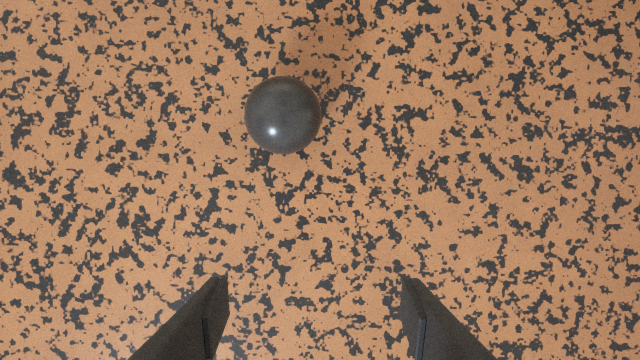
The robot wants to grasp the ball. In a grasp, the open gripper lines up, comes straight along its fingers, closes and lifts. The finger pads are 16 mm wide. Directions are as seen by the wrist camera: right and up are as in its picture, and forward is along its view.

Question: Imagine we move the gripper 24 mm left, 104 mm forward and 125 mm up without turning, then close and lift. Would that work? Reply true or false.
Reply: false

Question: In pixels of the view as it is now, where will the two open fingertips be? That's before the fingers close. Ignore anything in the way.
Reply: (234, 56) and (328, 58)

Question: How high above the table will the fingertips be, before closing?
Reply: 44 mm

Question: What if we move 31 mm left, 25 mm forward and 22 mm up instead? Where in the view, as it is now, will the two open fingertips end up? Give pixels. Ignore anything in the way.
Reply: (174, 226) and (317, 227)
